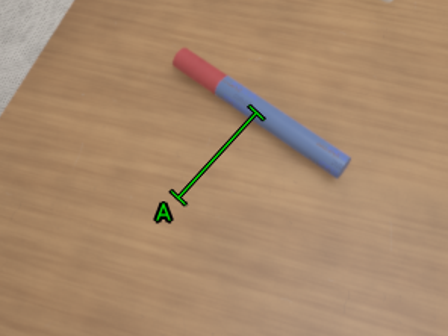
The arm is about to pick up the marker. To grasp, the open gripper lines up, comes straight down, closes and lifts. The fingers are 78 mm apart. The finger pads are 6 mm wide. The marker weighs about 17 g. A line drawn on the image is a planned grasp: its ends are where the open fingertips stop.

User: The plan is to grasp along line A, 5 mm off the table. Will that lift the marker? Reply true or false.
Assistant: false
